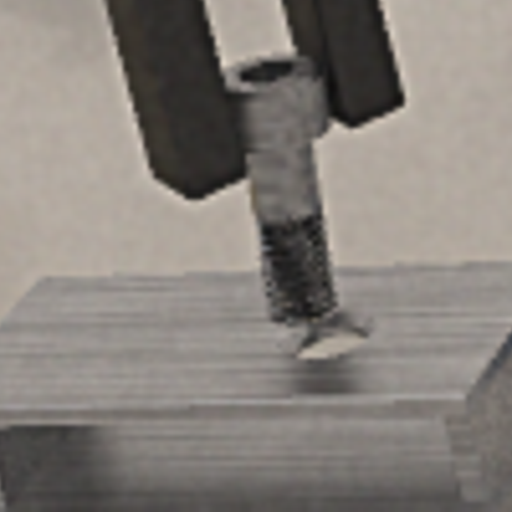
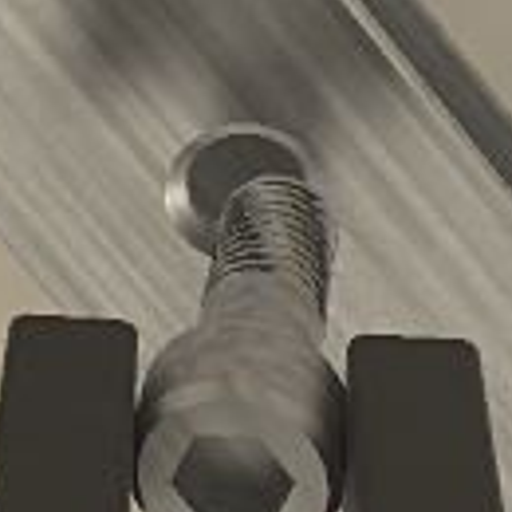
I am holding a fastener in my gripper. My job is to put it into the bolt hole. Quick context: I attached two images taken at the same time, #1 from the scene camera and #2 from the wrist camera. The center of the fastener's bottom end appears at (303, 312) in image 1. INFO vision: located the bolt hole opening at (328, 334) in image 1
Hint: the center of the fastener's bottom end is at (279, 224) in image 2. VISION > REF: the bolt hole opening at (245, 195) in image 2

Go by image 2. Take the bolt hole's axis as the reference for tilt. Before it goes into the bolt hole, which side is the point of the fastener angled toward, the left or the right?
It's angled toward the right.

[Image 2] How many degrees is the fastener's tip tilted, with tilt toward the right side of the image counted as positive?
6°
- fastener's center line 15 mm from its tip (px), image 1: (284, 185)
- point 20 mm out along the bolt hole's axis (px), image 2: (246, 362)
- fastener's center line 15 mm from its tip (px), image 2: (256, 350)
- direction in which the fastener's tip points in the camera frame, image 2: [0.21, -0.32, 0.92]
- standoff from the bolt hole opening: 3.8 mm
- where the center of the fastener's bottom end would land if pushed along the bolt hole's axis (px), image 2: (278, 195)
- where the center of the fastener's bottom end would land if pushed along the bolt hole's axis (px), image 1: (311, 343)
